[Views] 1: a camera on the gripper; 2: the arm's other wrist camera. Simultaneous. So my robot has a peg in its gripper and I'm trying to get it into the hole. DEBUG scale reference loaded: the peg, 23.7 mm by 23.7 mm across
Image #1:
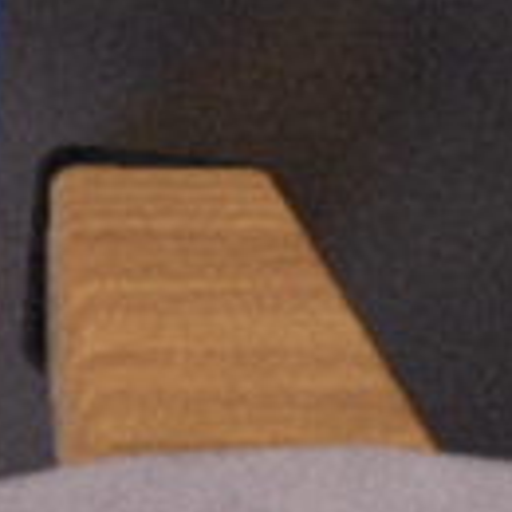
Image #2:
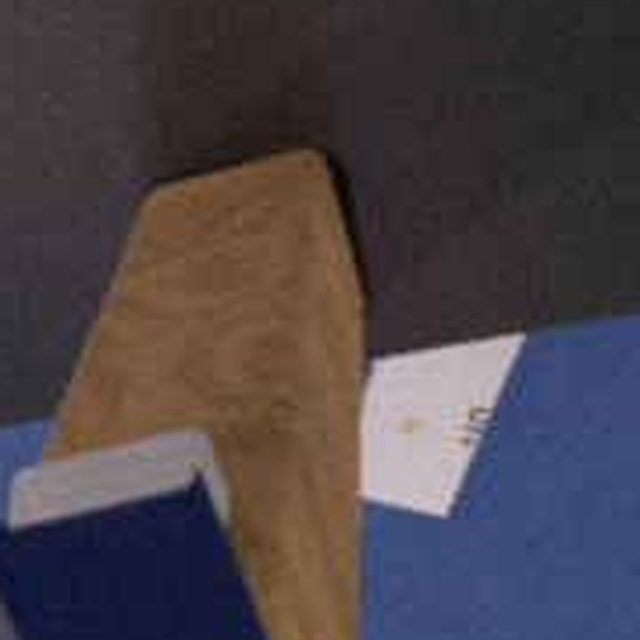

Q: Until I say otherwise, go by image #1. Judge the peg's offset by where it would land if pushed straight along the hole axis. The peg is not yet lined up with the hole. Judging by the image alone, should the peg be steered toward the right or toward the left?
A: Toward the left
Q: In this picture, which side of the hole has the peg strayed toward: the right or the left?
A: It has strayed toward the right.
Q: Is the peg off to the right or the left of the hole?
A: It's off to the right.
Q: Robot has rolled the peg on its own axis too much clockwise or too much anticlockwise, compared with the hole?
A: anticlockwise
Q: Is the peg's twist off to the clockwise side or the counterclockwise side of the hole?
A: counterclockwise
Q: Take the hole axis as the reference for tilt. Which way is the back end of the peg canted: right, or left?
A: It's canted right.
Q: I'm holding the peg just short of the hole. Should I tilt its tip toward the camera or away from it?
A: Toward the camera.
